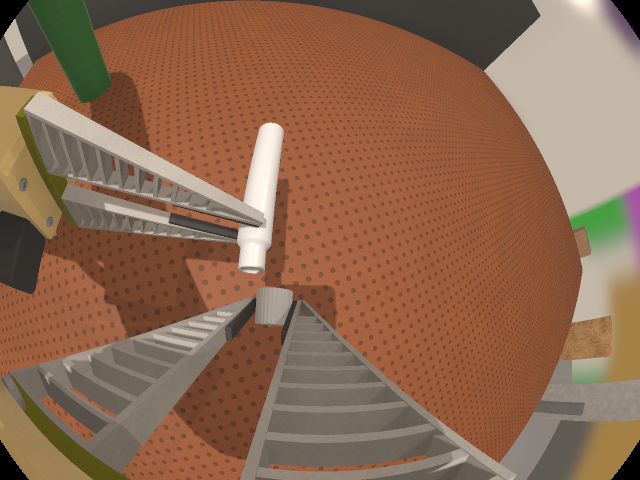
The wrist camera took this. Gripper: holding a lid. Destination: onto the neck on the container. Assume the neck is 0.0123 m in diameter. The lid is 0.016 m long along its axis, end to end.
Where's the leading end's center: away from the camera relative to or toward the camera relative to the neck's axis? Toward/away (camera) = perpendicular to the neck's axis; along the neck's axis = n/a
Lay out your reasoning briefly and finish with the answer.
Leading end at (274, 291), neck at (251, 270)
Gap along the axis ≈ 7.1 mm
Pushed straight on, it lands at (275, 277)
Its miss has a component of 4.9 px away from the camera
Scale that way ≈ 0.56 px/mm
Offset = 4.9 / 0.56 = 8.8 mm
Answer: Away

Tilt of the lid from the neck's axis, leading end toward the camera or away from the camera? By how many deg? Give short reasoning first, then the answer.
If it were straight, the lid would be seen about 79° from end-on
It's seen about 79° from end-on
Its rear end leans 79 - 79 = 0°
Answer: 0 degrees

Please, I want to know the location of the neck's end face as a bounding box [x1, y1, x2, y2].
[238, 266, 264, 273]

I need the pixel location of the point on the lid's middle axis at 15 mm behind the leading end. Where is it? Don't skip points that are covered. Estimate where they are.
(273, 321)

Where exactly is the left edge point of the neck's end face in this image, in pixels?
(238, 269)

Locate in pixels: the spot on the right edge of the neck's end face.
(264, 271)

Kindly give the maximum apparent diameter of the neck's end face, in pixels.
27 px

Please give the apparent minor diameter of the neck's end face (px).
7 px

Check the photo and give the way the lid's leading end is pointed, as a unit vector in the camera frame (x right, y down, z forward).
[0.01, -0.91, 0.41]
